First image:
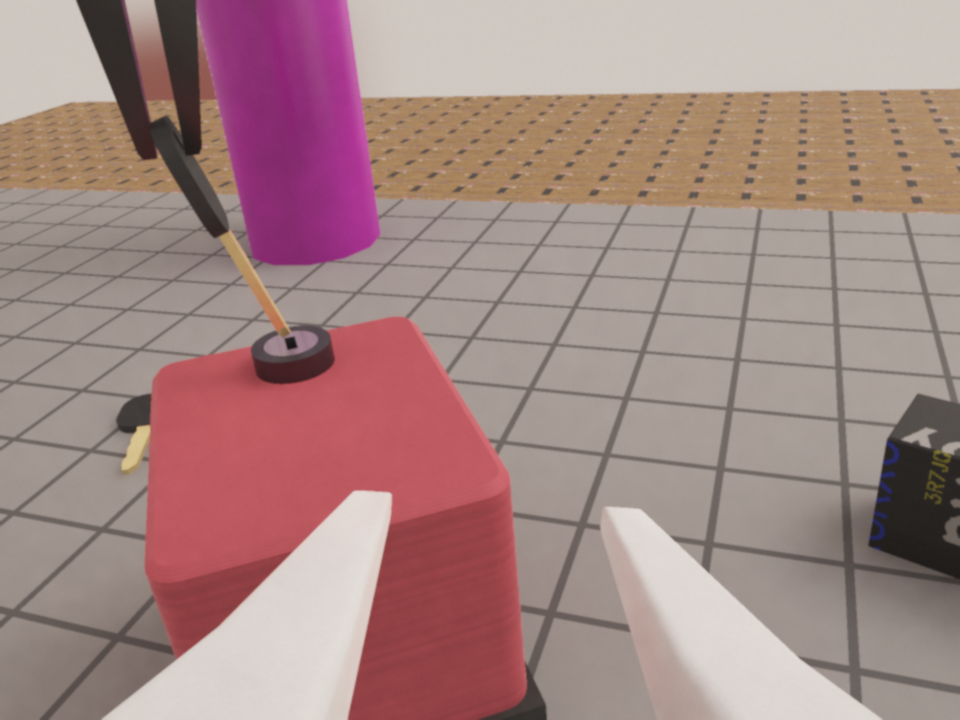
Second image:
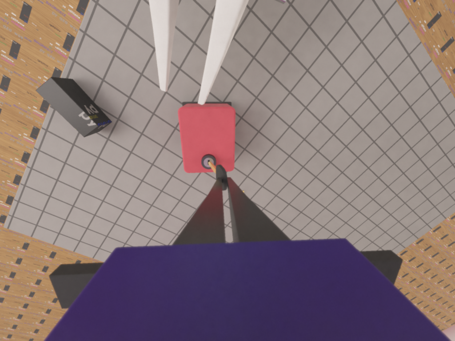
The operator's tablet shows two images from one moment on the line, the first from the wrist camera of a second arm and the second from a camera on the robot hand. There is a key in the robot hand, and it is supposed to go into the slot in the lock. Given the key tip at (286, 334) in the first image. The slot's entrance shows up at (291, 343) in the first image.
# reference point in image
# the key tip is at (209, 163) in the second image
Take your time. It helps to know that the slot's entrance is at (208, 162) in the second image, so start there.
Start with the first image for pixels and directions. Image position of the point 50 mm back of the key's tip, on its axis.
(163, 131)

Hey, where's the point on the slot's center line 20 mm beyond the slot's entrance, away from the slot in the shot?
(273, 261)

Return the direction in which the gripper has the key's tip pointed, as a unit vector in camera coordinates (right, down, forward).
[0.37, 0.78, 0.50]

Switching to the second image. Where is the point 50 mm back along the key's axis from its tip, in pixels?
(225, 181)

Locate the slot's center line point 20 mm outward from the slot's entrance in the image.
(208, 169)

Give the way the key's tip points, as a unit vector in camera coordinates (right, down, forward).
[-0.39, -0.40, 0.83]

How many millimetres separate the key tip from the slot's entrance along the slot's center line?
3 mm

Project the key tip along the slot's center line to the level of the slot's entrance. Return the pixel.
(209, 162)

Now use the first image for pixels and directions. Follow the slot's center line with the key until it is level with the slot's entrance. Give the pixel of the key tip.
(288, 344)

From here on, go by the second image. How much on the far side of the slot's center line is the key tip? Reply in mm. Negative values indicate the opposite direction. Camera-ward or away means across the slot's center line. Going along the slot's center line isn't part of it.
0

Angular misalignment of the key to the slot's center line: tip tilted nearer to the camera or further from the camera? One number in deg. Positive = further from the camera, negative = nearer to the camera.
-1

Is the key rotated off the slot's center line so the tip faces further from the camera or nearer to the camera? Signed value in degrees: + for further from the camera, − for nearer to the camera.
-1

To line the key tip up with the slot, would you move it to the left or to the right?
left

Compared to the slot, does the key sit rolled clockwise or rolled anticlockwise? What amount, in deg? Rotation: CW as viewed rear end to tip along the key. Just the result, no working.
0°

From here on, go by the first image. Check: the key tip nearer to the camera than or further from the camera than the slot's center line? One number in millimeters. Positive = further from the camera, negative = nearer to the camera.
0
